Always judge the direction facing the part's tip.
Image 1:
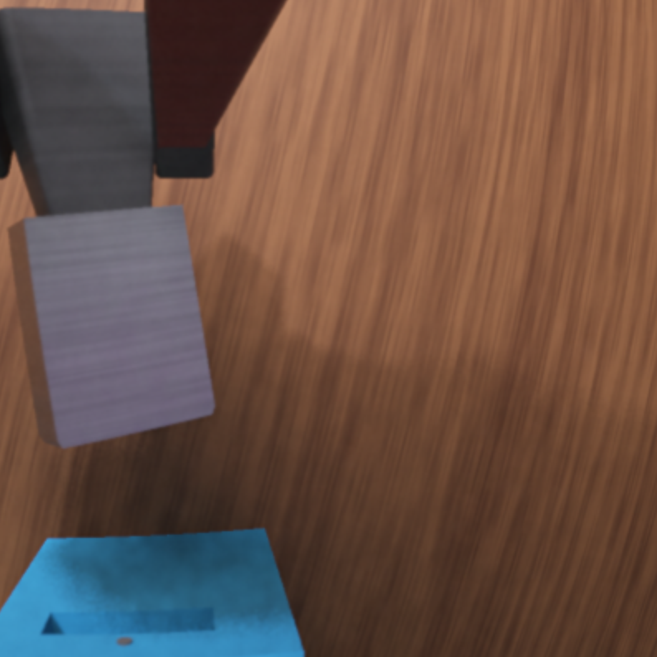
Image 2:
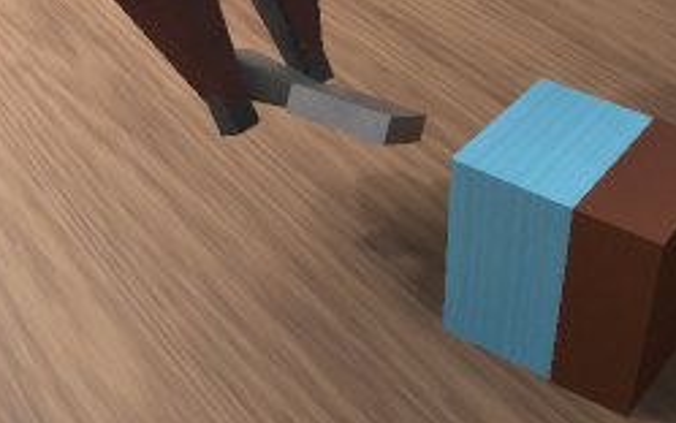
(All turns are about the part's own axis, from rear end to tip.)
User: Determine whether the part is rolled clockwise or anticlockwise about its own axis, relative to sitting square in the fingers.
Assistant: clockwise

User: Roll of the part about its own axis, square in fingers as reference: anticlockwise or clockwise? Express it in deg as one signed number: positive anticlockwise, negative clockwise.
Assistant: -29.6
